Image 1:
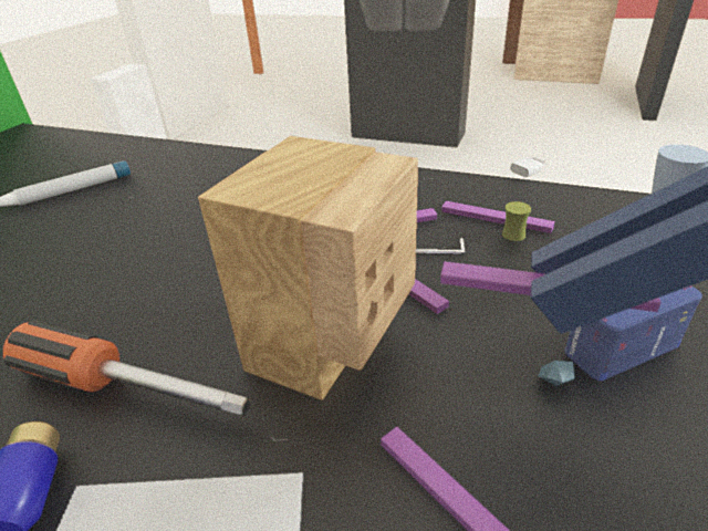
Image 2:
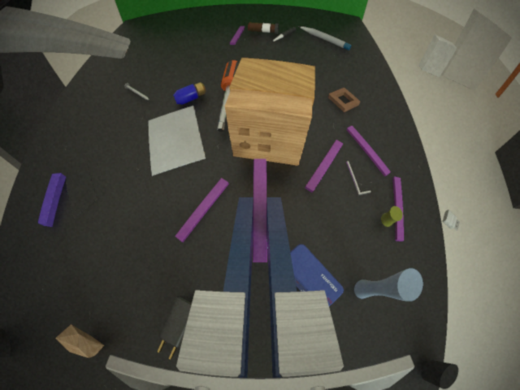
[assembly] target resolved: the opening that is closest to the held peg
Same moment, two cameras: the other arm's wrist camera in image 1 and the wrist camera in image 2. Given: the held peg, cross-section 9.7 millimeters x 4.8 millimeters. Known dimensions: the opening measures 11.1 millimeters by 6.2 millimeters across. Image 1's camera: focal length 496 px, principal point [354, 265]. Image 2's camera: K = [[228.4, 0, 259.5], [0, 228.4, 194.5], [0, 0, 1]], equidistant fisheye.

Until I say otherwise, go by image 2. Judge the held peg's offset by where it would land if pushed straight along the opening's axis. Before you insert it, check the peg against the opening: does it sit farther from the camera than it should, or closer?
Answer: Farther
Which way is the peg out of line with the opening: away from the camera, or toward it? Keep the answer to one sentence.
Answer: It is out of line away from the camera.
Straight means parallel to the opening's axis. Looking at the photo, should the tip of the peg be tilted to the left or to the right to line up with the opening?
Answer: To the right.
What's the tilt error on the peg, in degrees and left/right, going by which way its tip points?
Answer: 9° left
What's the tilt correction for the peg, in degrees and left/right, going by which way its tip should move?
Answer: 9° right
